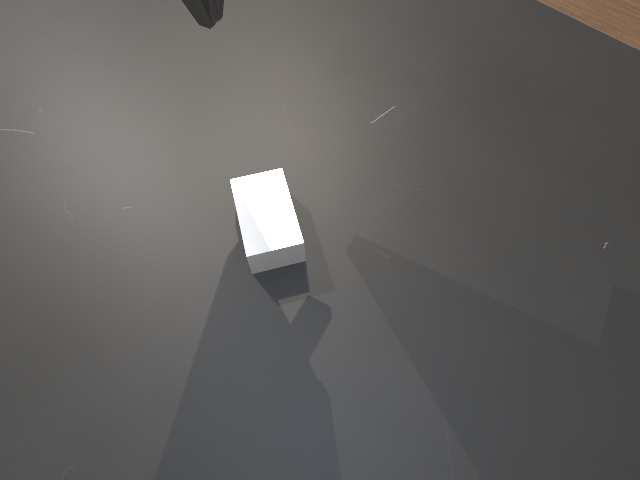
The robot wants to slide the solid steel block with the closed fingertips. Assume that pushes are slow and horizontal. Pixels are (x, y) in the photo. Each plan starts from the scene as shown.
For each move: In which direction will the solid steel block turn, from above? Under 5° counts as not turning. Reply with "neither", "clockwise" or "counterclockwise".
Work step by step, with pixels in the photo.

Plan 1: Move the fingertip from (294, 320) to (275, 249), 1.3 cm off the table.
Center of mass: (267, 219)
The line of the push goes through the center of mass.
That leaves almost no lever to turn it.
Answer: neither

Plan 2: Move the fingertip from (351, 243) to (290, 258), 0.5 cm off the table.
Center of mass: (267, 219)
Looking along the push, its line passes 2.3 cm left of the center of mass.
Pushing on the left turns it clockwise.
Answer: clockwise
